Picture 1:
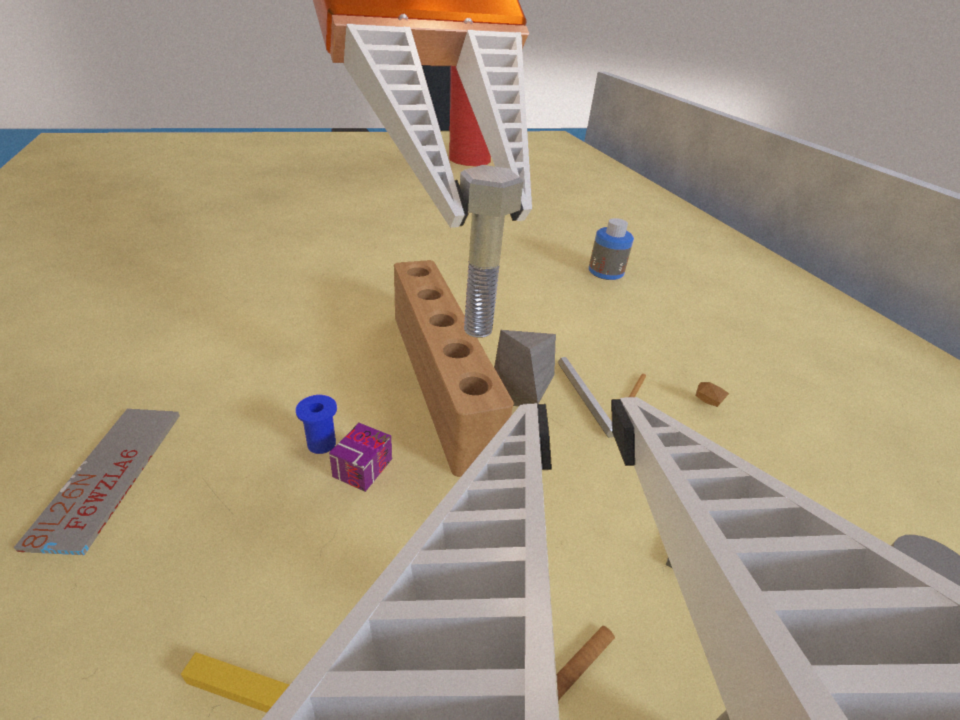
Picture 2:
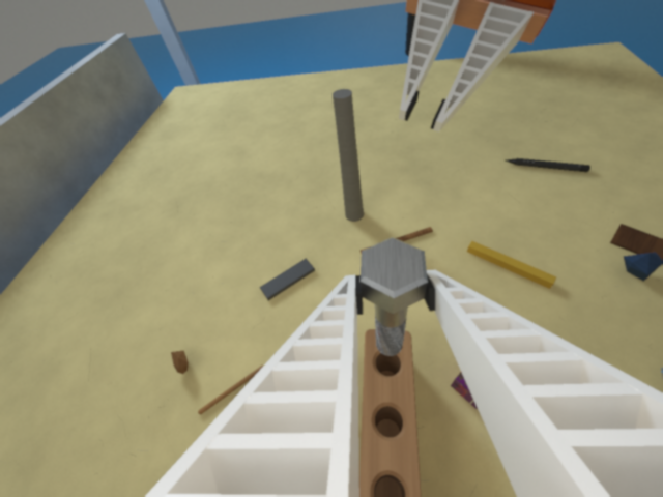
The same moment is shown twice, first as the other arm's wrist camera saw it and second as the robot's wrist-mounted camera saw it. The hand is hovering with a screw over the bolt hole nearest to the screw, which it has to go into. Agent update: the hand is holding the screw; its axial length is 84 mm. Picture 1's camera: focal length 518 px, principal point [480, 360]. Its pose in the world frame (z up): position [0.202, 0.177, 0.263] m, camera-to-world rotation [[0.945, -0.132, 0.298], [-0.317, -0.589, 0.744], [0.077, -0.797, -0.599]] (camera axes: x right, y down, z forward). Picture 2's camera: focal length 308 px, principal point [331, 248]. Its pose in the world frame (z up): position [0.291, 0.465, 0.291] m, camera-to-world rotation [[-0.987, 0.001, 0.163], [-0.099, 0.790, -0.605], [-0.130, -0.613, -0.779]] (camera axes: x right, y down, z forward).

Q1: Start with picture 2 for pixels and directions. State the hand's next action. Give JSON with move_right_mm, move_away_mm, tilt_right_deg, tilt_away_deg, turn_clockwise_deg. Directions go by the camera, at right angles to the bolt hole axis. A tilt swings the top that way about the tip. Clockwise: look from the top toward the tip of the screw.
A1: {"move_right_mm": -0.3, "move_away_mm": 0.6, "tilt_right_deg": 0, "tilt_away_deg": 0, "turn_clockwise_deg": 0}
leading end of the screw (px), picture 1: [478, 330]
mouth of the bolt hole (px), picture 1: [474, 383]
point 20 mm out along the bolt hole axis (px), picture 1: [476, 355]
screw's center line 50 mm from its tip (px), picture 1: [485, 244]
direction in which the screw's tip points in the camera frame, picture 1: [-0.08, 0.80, 0.60]
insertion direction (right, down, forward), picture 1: [-0.08, 0.80, 0.60]
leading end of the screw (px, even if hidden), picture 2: [389, 343]
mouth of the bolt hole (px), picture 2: [388, 362]
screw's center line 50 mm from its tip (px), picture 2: [391, 304]
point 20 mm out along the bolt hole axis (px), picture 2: [388, 352]
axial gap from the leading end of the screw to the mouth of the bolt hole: 36.8 mm
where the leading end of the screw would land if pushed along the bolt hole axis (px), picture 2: [388, 363]
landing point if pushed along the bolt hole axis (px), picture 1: [473, 382]
